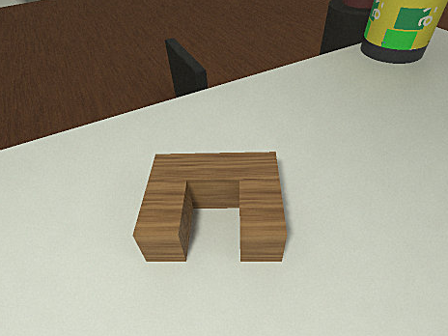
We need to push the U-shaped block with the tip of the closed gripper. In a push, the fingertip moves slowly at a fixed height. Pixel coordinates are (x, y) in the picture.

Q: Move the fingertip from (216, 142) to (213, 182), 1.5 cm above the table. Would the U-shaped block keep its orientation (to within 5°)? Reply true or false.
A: true
